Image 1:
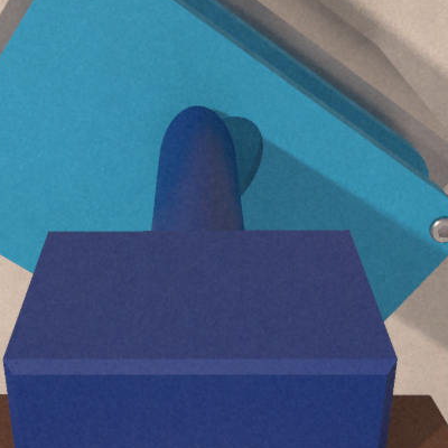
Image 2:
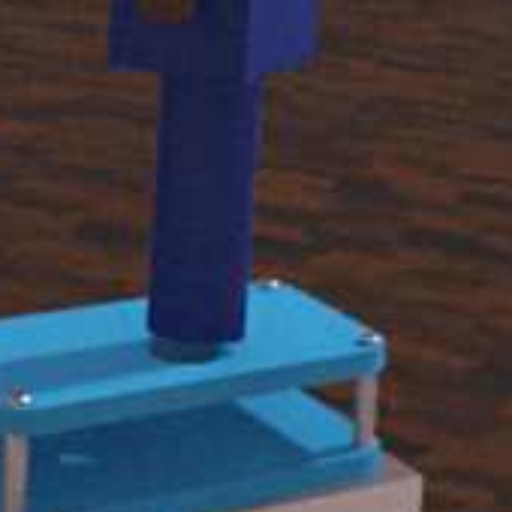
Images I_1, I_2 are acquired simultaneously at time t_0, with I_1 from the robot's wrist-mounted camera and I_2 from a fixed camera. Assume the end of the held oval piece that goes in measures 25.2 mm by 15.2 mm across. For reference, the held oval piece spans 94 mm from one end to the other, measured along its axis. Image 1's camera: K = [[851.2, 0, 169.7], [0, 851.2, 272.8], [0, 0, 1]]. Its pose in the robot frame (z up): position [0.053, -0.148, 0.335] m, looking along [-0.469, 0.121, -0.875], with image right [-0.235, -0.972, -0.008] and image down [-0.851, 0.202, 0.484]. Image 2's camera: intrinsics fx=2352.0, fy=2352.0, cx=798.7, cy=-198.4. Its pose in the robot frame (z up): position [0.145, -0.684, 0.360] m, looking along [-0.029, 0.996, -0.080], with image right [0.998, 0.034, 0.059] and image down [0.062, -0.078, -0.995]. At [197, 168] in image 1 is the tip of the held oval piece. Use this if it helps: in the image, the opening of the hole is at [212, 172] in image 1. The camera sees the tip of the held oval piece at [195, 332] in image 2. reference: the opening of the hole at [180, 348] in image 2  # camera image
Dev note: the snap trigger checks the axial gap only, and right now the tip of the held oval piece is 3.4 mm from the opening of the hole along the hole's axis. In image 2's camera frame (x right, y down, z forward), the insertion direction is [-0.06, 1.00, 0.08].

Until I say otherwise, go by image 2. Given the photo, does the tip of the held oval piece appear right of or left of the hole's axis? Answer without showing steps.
Right
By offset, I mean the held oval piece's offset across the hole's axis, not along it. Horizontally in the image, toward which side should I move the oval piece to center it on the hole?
The left.
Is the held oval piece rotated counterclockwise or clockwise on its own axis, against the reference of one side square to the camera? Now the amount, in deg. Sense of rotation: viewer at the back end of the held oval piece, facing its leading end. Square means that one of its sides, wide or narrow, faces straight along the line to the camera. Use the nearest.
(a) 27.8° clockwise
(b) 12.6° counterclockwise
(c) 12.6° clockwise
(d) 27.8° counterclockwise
a
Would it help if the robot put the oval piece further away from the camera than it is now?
No
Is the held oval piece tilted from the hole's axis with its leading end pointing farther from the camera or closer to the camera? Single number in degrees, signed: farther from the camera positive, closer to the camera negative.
-0.5
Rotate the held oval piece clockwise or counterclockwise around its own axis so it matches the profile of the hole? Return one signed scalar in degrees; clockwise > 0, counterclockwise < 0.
36.0
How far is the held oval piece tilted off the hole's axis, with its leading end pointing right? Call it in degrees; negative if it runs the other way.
-1.3
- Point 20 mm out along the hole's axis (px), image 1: [216, 214]
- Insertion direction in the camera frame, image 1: [0.01, -0.48, 0.87]
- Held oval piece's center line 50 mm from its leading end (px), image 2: [208, 127]
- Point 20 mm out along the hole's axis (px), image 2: [183, 266]
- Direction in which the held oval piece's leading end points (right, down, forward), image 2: [-0.08, 0.99, 0.07]
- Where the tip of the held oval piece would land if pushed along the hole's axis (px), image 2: [194, 346]
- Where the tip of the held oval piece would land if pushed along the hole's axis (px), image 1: [197, 162]
